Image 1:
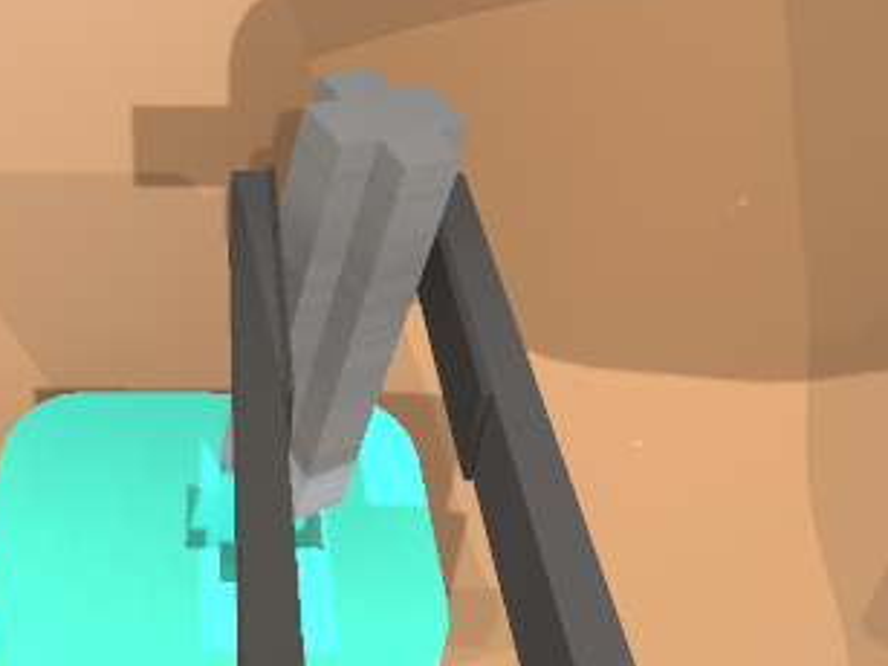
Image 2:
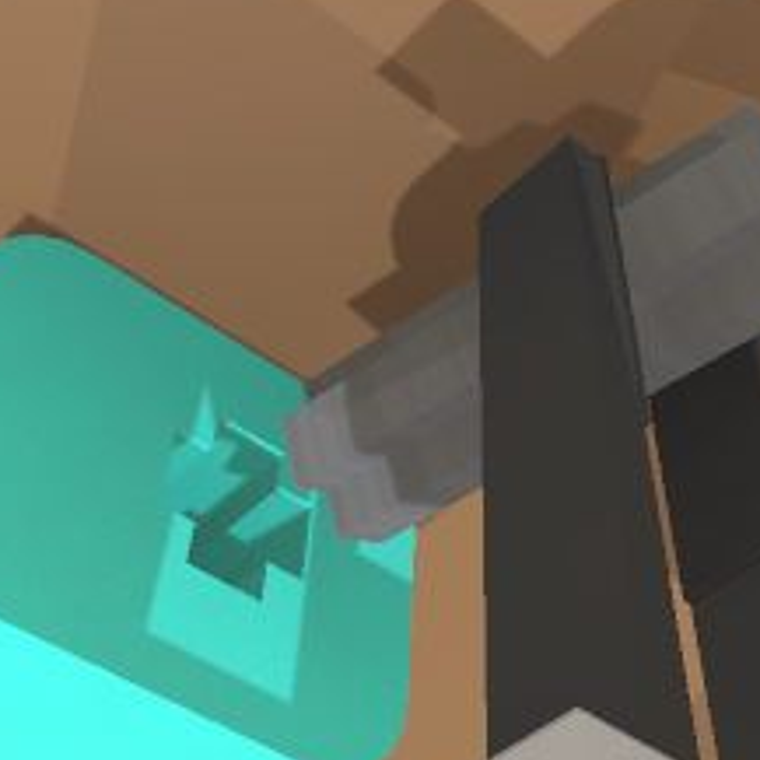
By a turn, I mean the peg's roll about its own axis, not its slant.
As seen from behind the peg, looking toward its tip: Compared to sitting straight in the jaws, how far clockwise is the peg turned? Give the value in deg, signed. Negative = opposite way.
-26.2
